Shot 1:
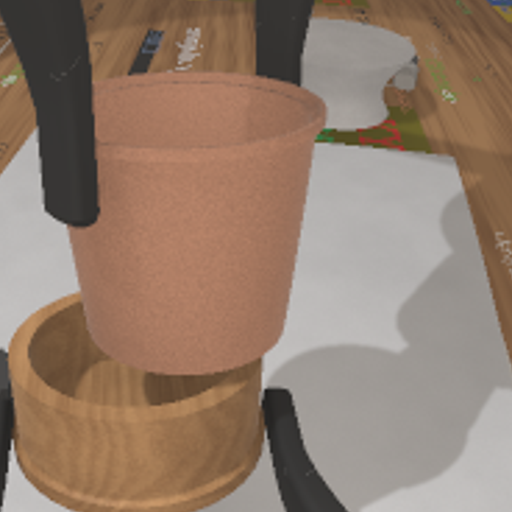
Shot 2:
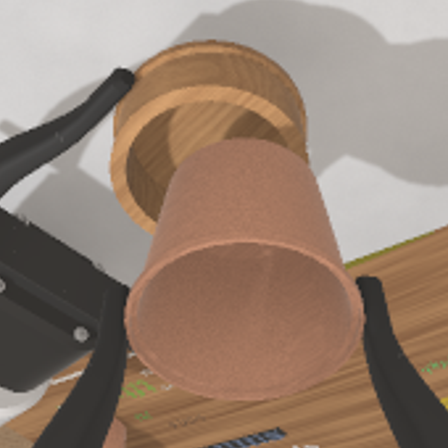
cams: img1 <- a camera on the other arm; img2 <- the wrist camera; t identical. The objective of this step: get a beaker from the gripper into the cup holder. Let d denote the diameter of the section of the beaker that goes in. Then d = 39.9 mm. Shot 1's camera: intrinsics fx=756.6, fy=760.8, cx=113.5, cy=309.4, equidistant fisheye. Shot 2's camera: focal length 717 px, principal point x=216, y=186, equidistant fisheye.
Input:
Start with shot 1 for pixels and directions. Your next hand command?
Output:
Shift the beaker 10 mm left and 2 mm closer to the camera. Then push it straight in.
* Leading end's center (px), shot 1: x=186, y=317
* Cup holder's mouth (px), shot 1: x=135, y=342
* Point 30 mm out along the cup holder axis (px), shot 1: x=129, y=203
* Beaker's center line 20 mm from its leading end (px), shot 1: x=184, y=226
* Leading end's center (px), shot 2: x=243, y=202
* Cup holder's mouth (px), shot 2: x=209, y=174
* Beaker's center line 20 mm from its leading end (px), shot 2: x=244, y=254
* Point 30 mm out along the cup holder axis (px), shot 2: x=208, y=250
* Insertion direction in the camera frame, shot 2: [0.00, -0.59, 0.81]
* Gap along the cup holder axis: 4 mm
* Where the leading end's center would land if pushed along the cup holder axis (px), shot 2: x=243, y=192
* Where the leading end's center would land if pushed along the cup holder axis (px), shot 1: x=186, y=336
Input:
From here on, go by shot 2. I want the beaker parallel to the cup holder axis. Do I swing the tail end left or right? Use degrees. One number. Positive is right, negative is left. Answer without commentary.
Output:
1
